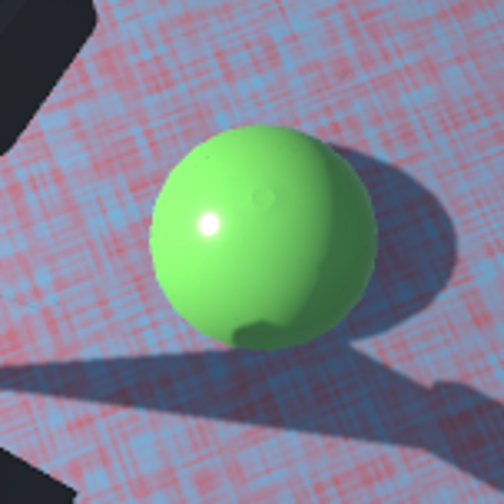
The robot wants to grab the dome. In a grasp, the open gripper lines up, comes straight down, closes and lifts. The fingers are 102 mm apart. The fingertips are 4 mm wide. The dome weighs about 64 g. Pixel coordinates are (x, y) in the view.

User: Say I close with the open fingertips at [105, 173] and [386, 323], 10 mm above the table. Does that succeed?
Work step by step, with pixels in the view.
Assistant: Way in: clear.
The fingers overlap it by 26 mm from their tips.
Width at the pads: 68 mm
Once gripped, the pads press on it about 25° from head-on.
Weight: about 64 g
Center of mass: [263, 225], 8 mm horizontally from the middle of where it's gripped
The pads can hold that.
Answer: Yes.
